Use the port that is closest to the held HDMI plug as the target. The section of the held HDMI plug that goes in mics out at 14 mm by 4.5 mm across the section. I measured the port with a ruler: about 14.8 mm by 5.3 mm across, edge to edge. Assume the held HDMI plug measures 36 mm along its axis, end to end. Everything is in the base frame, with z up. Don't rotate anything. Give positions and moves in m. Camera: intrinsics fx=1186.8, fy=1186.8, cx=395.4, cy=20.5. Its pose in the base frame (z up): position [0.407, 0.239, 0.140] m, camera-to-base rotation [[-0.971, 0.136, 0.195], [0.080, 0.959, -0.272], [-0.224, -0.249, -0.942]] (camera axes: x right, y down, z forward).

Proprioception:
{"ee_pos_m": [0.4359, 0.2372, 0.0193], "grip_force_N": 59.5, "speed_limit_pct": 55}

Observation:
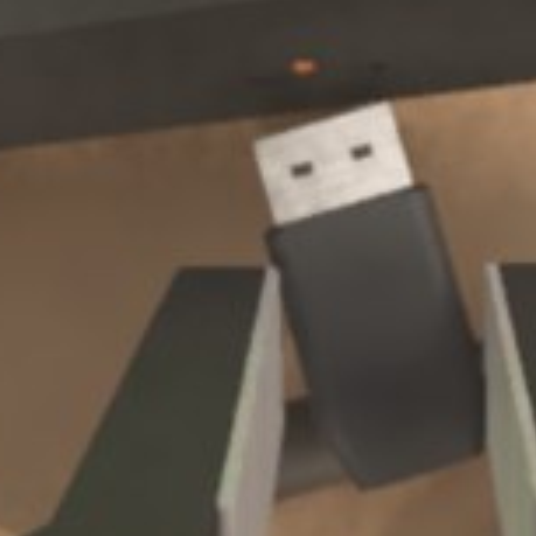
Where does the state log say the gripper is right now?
[0.4359, 0.2372, 0.0193]

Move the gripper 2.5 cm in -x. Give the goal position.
[0.4109, 0.2372, 0.0193]
